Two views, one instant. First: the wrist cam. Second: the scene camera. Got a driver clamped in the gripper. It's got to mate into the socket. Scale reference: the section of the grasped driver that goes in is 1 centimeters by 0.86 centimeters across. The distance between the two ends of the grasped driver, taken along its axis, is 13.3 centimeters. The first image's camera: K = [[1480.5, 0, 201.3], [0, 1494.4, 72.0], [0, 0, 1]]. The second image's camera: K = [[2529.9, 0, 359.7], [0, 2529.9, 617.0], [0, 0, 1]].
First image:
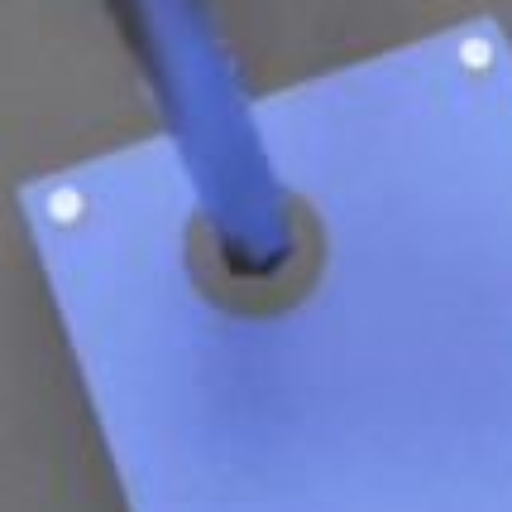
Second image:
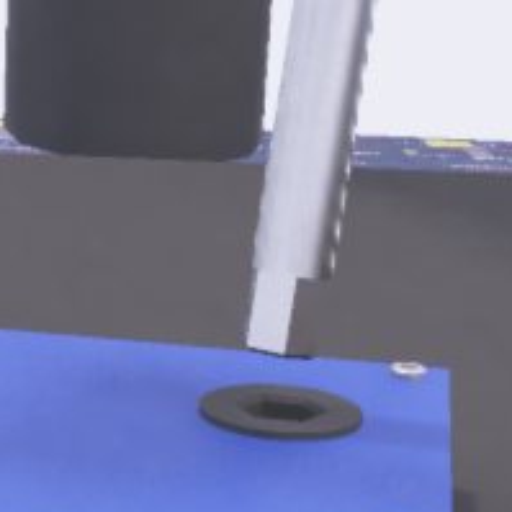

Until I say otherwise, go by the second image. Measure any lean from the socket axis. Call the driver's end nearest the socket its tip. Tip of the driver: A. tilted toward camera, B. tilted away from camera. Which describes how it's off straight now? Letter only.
A
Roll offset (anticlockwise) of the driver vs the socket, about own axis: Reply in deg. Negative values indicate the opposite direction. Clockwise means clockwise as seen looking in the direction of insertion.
-20
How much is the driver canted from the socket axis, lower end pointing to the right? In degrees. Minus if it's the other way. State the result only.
-5
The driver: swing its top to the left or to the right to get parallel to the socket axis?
Left
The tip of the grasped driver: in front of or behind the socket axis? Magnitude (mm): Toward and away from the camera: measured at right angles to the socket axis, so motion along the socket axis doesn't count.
Behind, 0.2 mm
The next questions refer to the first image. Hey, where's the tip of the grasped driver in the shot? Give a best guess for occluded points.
(255, 231)
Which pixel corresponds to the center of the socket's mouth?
(254, 244)
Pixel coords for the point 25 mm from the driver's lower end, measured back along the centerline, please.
(220, 148)
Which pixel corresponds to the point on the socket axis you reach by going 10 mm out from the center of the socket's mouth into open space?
(254, 215)
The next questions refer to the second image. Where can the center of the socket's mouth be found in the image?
(281, 407)
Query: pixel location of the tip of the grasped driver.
(278, 353)
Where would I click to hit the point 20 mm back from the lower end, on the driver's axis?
(304, 190)
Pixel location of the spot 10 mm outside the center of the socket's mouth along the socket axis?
(287, 329)
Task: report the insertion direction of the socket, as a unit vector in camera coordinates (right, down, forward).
[-0.08, 0.93, 0.36]
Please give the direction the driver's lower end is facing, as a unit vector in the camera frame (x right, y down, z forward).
[-0.17, 0.96, 0.21]
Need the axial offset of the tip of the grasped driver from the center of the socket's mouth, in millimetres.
6.8 mm
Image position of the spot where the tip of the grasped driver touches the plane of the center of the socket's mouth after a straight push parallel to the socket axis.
(274, 406)
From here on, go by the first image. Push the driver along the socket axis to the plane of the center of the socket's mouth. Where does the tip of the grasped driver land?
(255, 250)
